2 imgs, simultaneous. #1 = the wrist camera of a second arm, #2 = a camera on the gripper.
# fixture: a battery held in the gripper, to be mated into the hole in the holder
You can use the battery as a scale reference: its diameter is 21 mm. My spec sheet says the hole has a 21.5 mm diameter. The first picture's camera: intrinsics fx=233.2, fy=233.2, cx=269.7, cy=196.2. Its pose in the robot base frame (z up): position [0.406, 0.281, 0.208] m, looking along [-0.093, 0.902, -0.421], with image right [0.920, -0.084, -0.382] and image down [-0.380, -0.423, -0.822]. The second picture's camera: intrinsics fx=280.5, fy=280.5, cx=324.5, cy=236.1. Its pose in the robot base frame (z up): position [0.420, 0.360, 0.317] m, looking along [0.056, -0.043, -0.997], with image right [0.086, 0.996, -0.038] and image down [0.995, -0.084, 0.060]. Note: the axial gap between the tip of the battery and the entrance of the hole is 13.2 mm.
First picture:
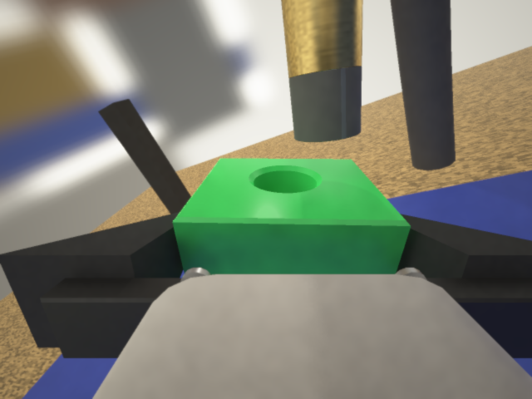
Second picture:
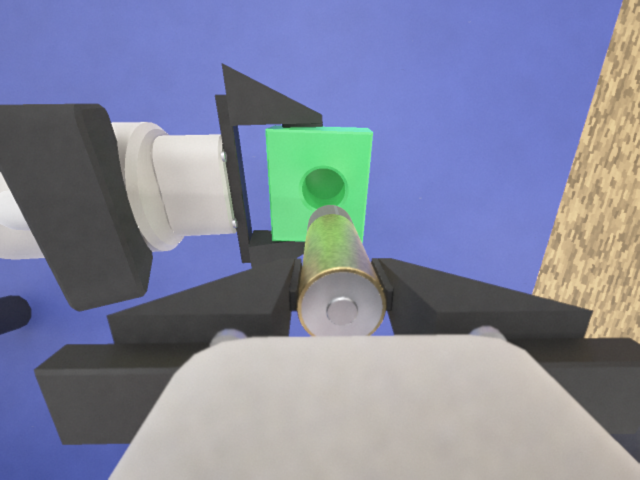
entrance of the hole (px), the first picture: (285, 177)
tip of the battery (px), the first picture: (326, 135)
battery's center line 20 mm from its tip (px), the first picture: (323, 66)
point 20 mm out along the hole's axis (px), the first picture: (286, 115)
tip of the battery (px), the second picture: (330, 226)
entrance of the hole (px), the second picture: (323, 190)
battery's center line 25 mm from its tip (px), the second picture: (332, 244)
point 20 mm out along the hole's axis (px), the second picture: (321, 204)
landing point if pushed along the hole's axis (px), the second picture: (330, 216)
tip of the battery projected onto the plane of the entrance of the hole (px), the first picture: (322, 173)
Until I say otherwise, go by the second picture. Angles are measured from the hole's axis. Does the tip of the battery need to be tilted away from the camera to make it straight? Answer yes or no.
no
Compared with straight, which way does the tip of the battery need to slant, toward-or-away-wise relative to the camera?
Toward the camera
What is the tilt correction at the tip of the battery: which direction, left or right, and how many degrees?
Right, 2.5°
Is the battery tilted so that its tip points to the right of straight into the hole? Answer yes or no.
no
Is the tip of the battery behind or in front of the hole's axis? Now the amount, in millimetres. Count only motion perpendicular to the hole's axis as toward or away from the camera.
13.1 mm behind
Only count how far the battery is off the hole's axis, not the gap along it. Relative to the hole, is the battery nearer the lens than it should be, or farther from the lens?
Farther
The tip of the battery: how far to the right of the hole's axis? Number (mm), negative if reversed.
4.5
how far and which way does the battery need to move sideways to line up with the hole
4.5 mm left
